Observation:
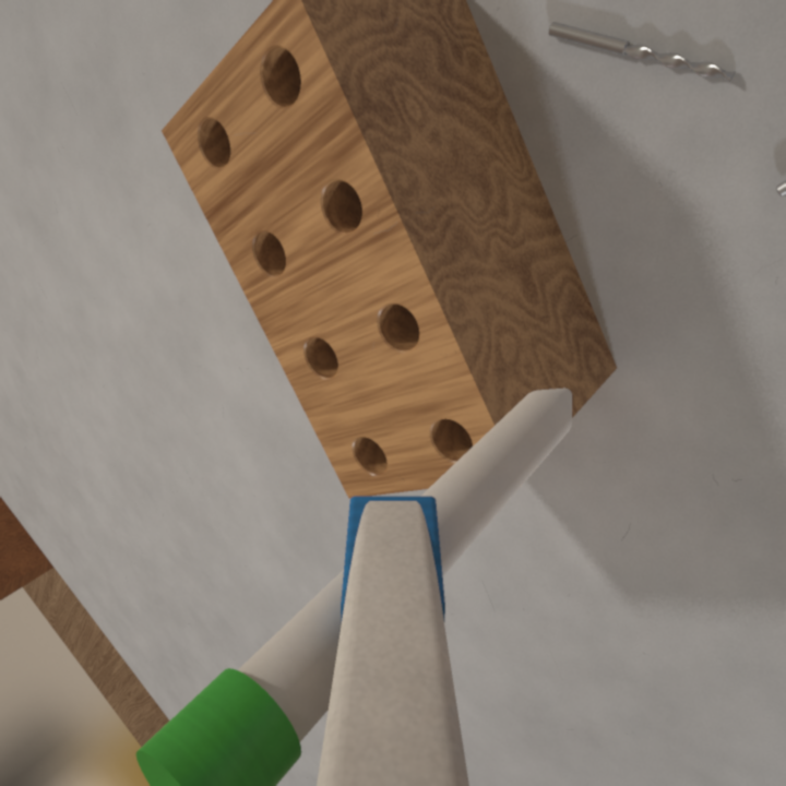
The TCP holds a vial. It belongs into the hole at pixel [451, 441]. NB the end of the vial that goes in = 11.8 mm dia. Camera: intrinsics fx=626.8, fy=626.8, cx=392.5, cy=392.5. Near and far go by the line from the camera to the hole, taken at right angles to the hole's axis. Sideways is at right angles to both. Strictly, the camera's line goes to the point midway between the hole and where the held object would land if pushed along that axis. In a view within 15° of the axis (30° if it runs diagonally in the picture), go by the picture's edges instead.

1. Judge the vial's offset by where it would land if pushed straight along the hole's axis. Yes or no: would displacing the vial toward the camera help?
No

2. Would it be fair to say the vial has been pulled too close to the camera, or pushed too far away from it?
pulled
